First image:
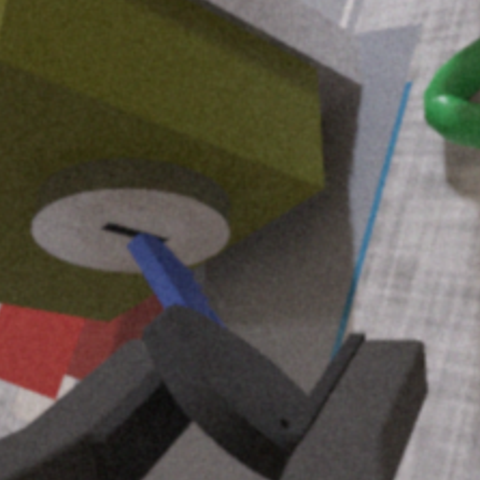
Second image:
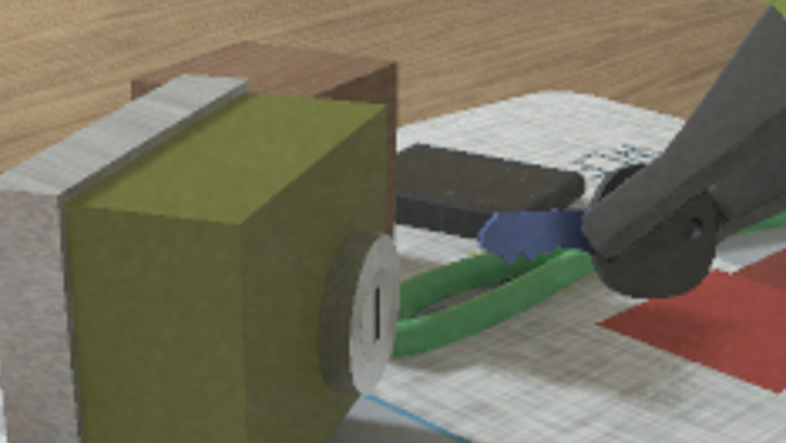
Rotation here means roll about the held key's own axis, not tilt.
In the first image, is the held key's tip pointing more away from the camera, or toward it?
away
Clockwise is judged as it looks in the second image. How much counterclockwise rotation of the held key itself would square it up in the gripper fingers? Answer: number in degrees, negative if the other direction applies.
23.8
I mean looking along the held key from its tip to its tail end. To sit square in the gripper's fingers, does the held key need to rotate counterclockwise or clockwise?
counterclockwise
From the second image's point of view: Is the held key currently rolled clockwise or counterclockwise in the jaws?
clockwise
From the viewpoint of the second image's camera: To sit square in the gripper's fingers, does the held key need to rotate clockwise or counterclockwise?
counterclockwise
